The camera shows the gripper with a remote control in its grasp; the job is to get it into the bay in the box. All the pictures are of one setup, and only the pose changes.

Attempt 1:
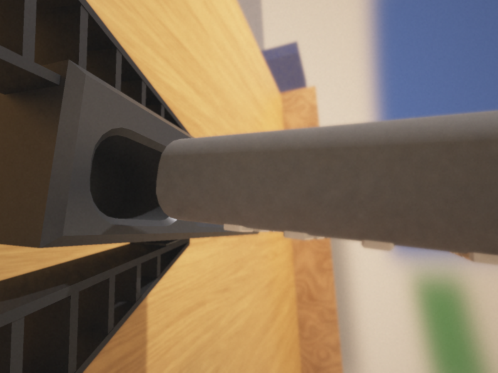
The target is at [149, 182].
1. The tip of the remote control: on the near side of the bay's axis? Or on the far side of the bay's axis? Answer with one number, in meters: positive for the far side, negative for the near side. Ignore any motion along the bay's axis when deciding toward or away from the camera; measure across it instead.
+0.0033
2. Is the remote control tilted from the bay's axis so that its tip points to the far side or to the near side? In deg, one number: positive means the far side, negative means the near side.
+11
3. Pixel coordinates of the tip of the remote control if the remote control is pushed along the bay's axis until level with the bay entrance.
[157, 185]
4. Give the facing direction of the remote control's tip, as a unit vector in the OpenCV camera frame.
[-0.86, -0.02, 0.51]

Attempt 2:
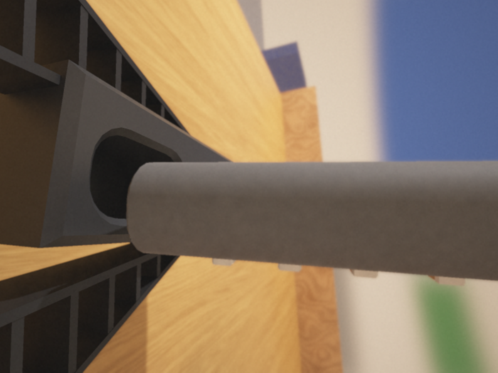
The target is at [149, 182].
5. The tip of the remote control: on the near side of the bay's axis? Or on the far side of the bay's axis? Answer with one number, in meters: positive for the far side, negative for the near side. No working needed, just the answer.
-0.0041
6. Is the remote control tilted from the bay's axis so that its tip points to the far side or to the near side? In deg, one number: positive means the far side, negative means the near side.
-7
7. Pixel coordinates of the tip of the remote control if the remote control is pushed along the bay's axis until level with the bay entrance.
[137, 204]
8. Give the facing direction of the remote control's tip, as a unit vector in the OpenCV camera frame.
[-0.97, -0.01, 0.22]

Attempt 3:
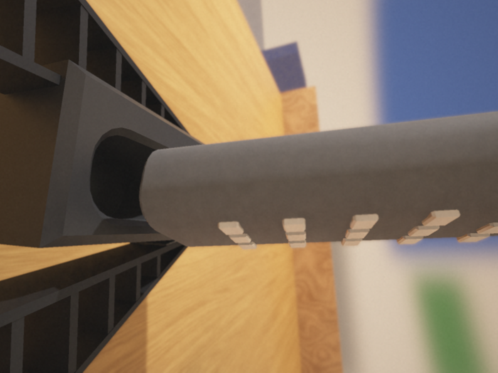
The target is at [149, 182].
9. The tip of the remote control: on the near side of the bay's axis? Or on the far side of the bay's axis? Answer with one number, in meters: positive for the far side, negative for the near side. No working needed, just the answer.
-0.0006
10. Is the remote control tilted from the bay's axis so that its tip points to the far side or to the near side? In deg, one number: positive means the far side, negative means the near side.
-8
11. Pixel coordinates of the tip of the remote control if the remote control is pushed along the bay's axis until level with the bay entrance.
[147, 202]
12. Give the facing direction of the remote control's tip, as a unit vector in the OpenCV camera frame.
[-0.98, 0.08, 0.19]

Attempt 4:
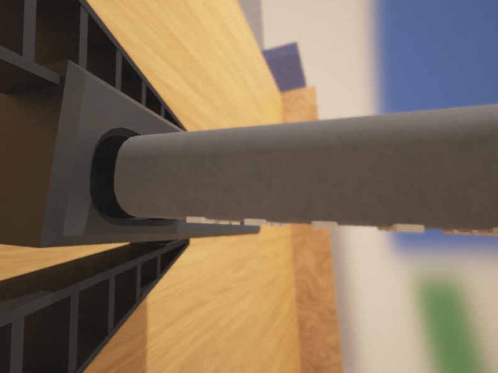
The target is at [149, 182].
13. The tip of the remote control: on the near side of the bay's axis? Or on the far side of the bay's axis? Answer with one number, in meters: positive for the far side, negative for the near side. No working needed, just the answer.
0.0000
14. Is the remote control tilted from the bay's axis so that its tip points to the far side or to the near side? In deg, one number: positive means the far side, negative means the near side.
0
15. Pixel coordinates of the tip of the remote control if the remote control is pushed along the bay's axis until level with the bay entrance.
[149, 182]
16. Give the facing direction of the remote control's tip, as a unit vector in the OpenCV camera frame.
[-0.94, 0.01, 0.33]

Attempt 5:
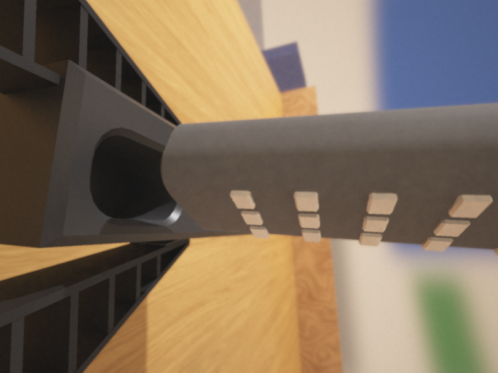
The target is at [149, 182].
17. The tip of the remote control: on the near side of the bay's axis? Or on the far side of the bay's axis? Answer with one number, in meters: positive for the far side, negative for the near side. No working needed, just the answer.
+0.0026
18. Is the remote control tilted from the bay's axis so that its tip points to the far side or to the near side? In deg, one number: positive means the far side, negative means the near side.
-2
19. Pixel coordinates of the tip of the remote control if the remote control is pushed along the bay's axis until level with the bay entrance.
[155, 181]
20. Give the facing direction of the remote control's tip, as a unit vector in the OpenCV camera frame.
[-0.95, -0.01, 0.30]

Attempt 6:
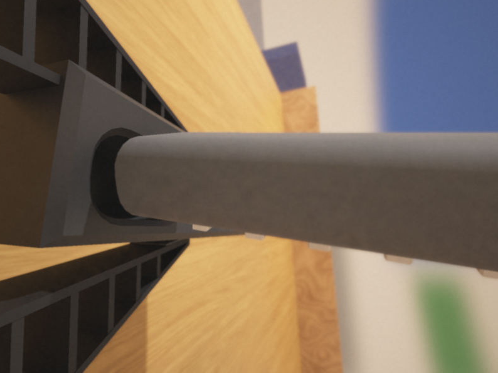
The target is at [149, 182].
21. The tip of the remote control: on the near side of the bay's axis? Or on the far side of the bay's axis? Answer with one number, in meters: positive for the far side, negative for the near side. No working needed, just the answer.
+0.0007
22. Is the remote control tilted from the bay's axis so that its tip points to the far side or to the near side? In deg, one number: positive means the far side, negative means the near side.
+3
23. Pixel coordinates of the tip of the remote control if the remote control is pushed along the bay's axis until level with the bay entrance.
[150, 170]
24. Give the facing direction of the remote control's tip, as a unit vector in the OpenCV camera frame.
[-0.92, -0.08, 0.38]

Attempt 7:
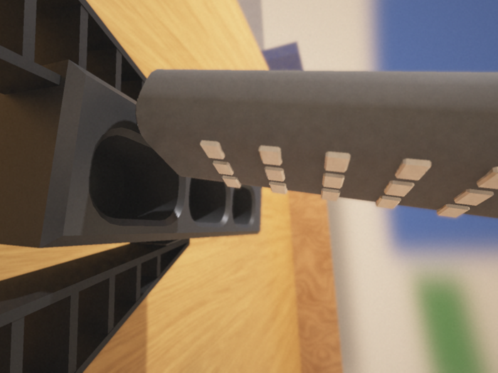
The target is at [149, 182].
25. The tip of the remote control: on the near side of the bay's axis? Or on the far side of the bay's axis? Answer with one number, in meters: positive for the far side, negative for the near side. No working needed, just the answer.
+0.0040
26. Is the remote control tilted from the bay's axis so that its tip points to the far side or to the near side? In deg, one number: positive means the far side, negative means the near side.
-2
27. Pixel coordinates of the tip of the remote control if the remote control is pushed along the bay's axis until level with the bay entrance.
[154, 130]
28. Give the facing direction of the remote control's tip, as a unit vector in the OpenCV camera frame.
[-0.95, -0.13, 0.27]
